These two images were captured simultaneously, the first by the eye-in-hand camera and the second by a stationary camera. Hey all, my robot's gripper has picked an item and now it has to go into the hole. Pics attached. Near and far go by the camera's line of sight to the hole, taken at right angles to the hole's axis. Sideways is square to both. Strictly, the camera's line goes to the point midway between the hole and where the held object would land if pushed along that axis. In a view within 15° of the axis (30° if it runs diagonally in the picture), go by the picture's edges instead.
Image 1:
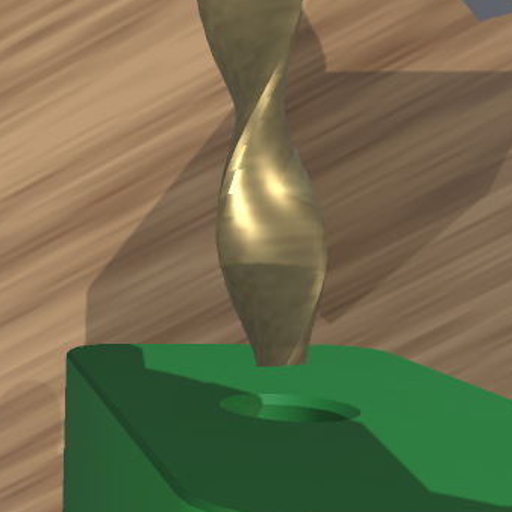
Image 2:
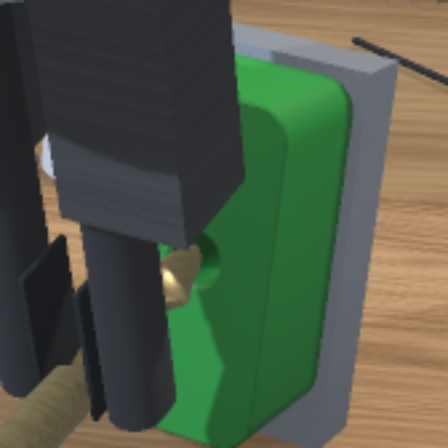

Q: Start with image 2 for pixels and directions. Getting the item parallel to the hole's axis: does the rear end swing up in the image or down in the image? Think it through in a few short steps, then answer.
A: Leading end at (189,264)
50 mm back along its center line: (34,430)
If it were straight, that would be at (11,363)
The difference has a component of 70.0 px down in the image
At about 7.52 px/mm, that's 70.0 / 7.52 = 9.3 mm
Its rear end leans asin(9.3 / 50) = 11° that way, so its leading end points up in the image
So: Up
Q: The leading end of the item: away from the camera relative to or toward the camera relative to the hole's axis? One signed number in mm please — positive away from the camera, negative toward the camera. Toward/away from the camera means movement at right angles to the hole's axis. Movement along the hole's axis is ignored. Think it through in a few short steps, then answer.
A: Image 2: leading end at (189,264), hole at (194,259)
Image 1: leading end at (281,365), hole at (288,407)
Let g be the gap along the axis, d the offset away from image 2's camera, and s the offset downward in image 2
s ≈ 0.3 mm
In image 2 it looks 1.0 mm out along the axis: 0.54 g + 0.84 d = 1.0
In image 1 it looks 3.1 mm out along the axis: 0.98 g + 0.17 d + 0.1 s = 3.1
Solving: g = 3.3 mm, d = -0.9 mm
So: -0.9
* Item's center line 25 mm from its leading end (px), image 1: (253,31)
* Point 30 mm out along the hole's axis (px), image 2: (96,314)
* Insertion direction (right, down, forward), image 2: [0.42, -0.19, 0.89]
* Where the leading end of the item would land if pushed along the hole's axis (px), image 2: (199,258)
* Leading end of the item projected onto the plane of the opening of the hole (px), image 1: (278,408)
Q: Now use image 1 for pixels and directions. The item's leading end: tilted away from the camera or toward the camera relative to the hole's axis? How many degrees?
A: Toward, 8°
